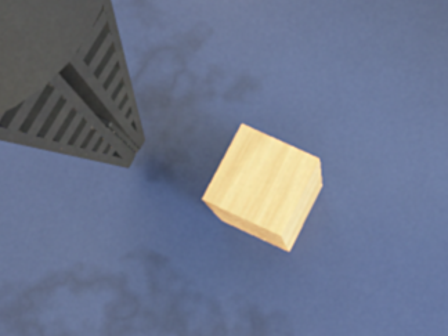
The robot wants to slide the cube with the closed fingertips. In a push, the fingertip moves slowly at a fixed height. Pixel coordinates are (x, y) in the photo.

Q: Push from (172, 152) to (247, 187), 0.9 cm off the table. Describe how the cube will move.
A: It slides along with almost no turn.
